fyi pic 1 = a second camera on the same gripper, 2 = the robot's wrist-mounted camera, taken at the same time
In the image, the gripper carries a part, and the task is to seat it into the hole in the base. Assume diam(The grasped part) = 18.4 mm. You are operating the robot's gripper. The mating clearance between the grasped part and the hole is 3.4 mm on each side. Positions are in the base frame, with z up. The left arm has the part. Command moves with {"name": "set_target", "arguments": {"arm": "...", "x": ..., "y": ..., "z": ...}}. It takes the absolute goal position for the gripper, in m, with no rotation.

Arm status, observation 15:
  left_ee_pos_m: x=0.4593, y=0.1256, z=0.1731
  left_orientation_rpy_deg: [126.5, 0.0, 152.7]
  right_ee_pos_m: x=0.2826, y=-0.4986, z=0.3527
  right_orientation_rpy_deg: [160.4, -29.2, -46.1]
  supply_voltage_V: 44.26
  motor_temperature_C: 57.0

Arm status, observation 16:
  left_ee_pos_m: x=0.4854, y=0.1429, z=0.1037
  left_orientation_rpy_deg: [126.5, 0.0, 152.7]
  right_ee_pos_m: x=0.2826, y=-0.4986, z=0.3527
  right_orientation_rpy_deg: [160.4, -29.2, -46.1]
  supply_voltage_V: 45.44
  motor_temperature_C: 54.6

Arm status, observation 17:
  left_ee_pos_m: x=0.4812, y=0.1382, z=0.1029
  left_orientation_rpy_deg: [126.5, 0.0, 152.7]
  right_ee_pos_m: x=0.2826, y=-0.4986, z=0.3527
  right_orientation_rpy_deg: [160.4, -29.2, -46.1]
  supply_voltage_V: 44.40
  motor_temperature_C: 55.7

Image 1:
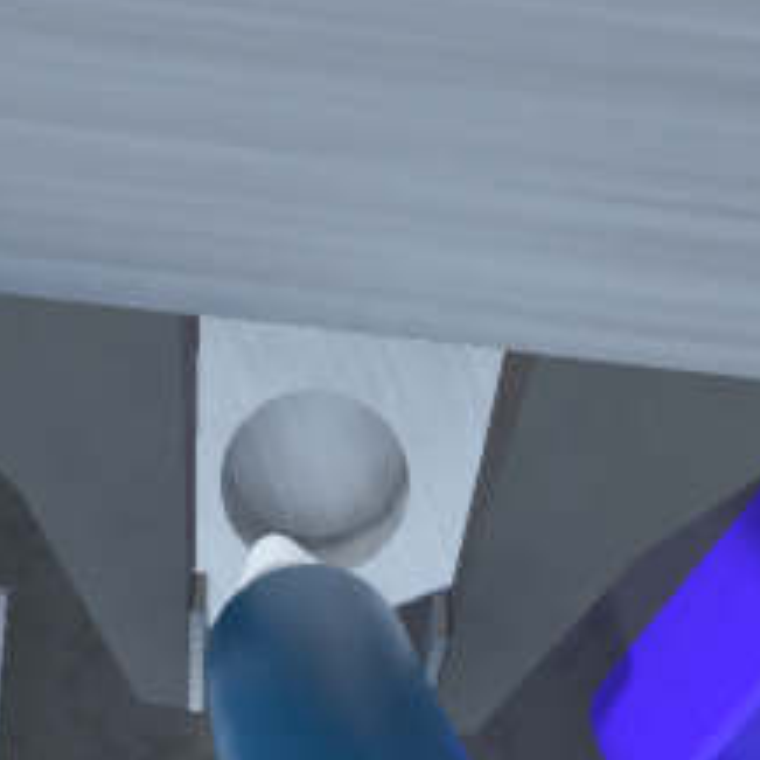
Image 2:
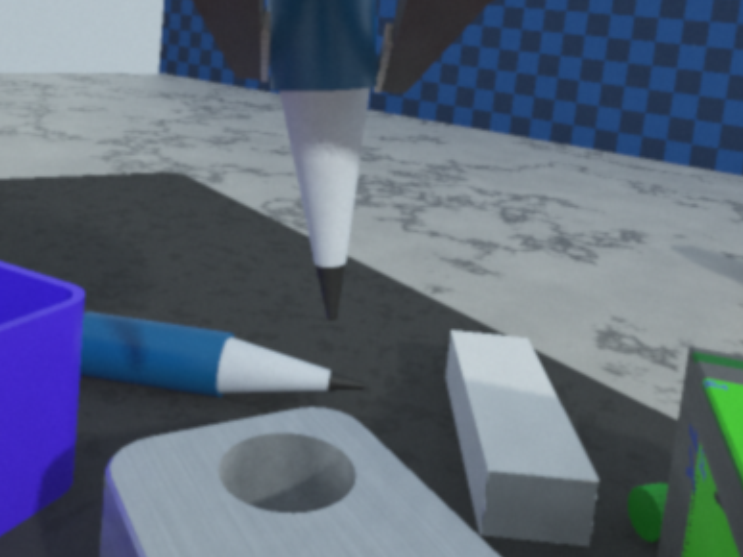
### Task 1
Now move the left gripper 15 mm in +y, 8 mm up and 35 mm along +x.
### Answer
{"name": "set_target", "arguments": {"arm": "left", "x": 0.5162, "y": 0.1532, "z": 0.1109}}
